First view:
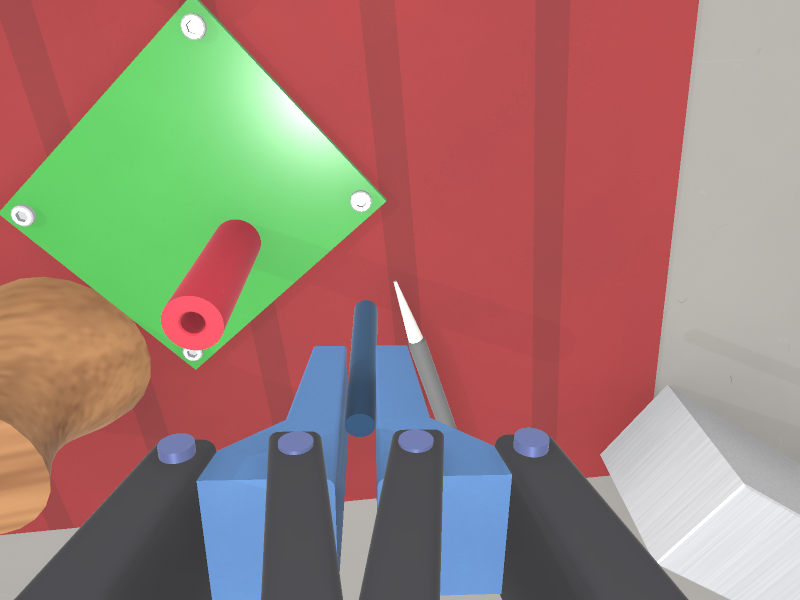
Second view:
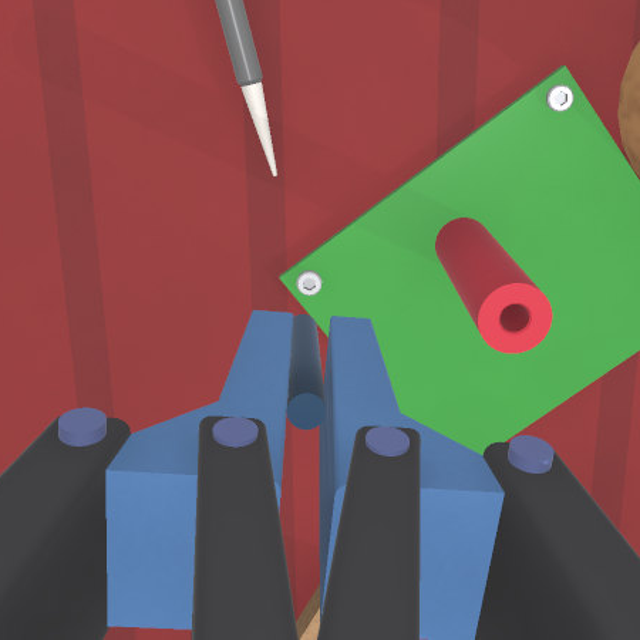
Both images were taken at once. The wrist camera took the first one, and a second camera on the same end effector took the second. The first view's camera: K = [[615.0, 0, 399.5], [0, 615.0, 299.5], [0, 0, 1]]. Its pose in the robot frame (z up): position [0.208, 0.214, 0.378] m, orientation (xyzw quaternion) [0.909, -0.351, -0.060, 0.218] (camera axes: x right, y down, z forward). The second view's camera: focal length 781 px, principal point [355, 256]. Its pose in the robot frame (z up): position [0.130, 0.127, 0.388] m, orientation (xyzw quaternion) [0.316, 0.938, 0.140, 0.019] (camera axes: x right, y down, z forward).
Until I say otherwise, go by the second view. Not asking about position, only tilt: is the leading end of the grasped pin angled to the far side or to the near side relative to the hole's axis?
far side
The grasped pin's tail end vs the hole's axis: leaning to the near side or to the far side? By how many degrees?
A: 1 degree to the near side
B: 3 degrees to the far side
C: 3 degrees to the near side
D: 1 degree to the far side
C
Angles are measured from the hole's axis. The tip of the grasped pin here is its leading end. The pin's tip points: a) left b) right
a
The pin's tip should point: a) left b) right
b
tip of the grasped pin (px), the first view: [365, 310]
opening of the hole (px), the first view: [192, 323]
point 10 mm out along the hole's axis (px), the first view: [180, 345]
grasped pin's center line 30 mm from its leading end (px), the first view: [361, 393]
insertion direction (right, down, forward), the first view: [-0.04, -0.44, 0.90]
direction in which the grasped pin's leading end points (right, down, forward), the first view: [-0.02, -0.50, 0.86]
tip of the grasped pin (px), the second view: [302, 328]
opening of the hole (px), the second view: [515, 318]
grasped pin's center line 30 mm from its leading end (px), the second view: [305, 388]
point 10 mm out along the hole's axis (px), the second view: [529, 338]
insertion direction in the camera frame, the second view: [-0.05, -0.28, 0.96]
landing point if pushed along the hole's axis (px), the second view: [302, 324]
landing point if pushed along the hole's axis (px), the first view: [366, 306]
